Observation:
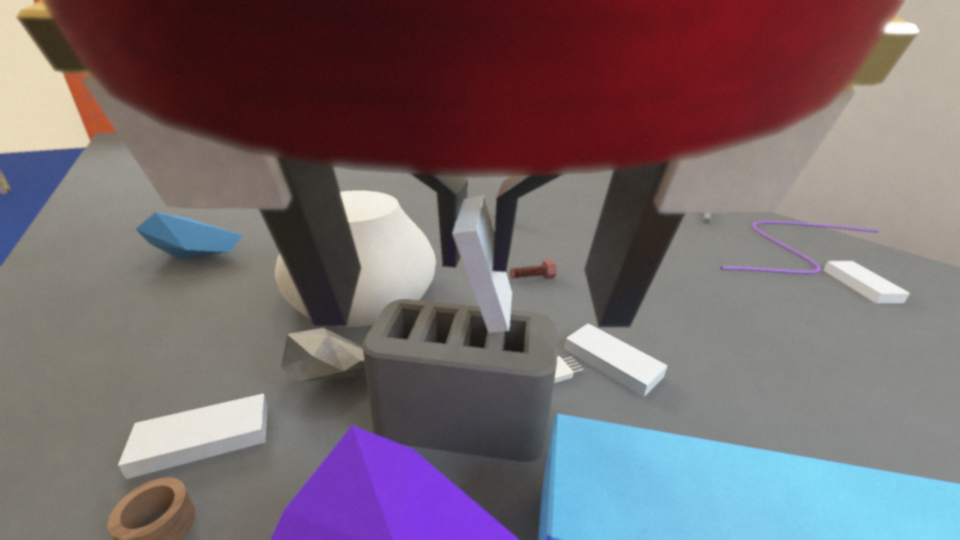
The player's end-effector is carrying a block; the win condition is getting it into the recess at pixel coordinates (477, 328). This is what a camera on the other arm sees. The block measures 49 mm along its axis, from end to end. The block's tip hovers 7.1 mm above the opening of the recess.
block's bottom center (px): (500, 312)
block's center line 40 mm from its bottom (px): (475, 234)
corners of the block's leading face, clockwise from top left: (493, 295), (511, 293), (508, 331), (488, 332)
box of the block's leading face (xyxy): [488, 293, 511, 332]
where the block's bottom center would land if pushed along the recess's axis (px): (499, 326)
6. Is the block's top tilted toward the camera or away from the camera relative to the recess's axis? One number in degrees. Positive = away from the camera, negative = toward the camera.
-12
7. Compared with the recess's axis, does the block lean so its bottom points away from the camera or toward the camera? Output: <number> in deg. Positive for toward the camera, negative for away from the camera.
-12
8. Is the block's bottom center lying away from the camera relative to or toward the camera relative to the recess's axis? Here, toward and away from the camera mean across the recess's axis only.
away
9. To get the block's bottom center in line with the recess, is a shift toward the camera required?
yes
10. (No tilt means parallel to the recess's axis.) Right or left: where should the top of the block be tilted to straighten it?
right
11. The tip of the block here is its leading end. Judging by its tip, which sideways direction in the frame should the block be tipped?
Left
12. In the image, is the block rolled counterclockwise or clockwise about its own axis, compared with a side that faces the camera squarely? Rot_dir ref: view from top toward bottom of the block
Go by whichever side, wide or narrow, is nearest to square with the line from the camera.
clockwise
